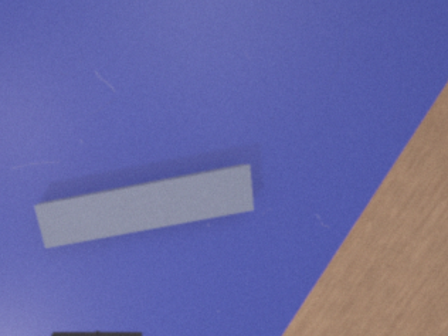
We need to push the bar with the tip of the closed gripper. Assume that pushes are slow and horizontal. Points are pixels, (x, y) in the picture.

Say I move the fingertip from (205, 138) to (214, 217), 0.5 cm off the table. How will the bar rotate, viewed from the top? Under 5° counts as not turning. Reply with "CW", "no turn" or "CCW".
CW
